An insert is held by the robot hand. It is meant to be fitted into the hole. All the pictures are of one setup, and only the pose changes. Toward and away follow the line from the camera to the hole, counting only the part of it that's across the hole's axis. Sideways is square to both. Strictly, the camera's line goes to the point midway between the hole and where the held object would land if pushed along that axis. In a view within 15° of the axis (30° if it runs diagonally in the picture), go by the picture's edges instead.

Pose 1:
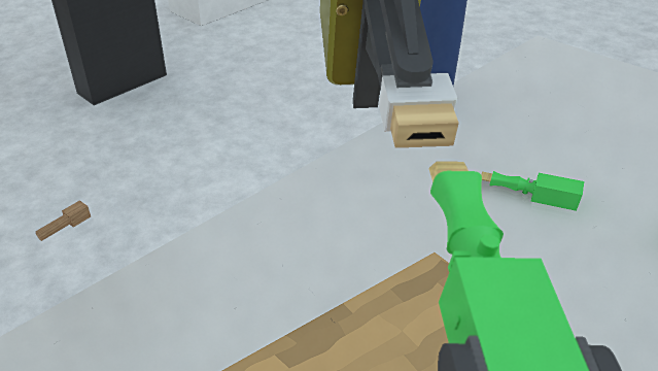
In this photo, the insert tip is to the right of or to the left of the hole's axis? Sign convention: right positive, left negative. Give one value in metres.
0.0035

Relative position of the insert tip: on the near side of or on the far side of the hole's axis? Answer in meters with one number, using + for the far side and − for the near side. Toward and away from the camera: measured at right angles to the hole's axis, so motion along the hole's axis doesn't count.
0.0019

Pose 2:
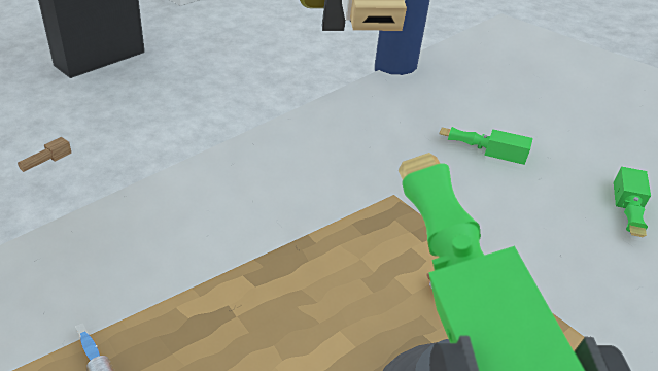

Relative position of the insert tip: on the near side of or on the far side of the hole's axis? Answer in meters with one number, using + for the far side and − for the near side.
0.0051

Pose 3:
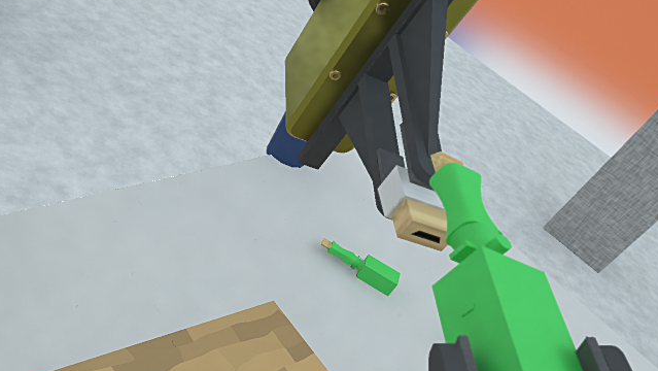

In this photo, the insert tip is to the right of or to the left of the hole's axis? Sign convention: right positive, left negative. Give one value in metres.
0.0125

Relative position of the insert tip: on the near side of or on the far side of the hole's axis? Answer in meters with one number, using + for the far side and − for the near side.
-0.0285

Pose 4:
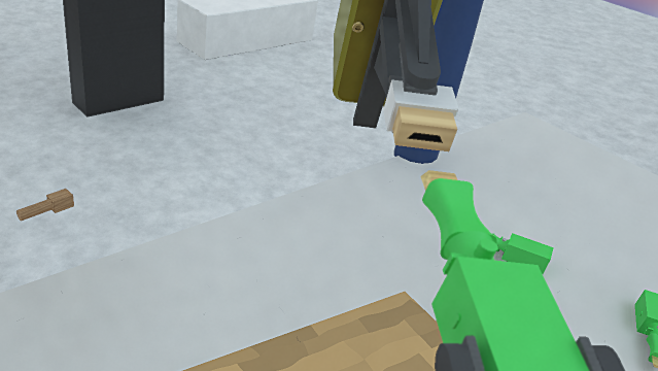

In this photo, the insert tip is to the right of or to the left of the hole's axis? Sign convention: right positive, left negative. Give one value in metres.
0.0016

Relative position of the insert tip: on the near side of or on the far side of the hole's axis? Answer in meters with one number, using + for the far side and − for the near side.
-0.0010

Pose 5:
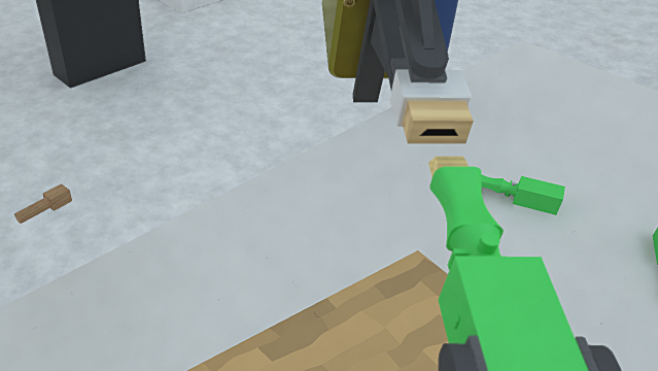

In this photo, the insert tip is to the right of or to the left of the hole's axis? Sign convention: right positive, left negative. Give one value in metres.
0.0000

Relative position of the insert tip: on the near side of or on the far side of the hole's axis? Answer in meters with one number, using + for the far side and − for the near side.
0.0000

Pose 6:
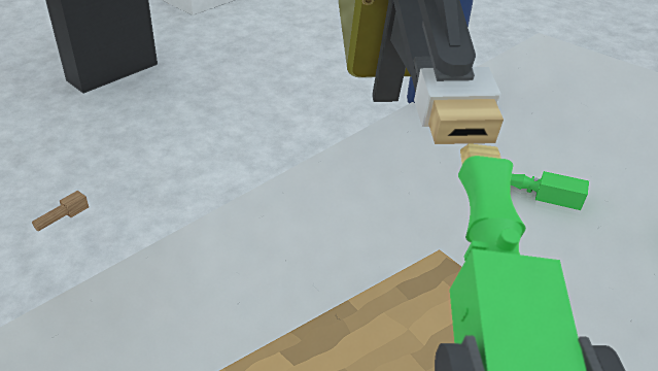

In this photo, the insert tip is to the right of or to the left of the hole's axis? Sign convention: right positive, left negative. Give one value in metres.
0.0016

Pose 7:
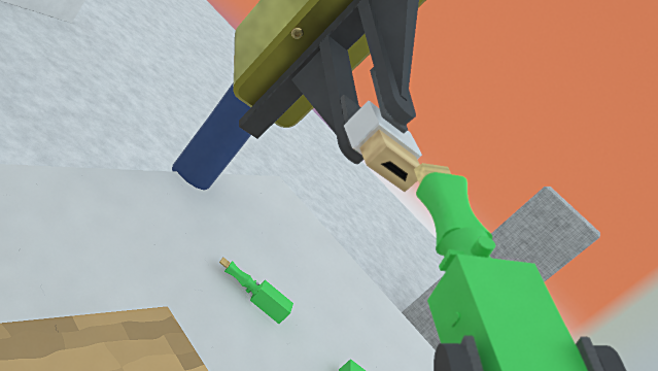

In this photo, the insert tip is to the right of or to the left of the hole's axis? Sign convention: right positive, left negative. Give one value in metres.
0.0095

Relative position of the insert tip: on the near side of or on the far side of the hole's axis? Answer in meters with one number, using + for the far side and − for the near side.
-0.0033

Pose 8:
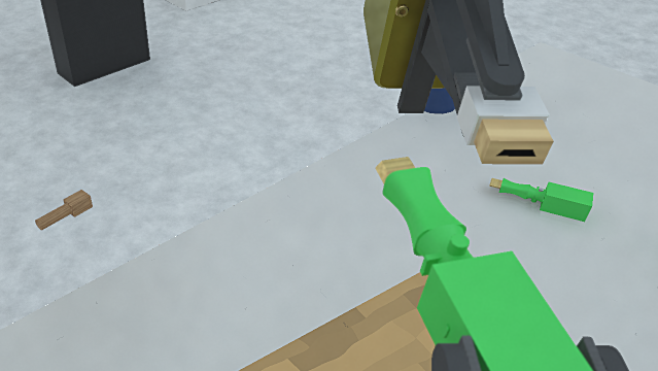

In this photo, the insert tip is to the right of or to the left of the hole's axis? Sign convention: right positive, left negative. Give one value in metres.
-0.0306
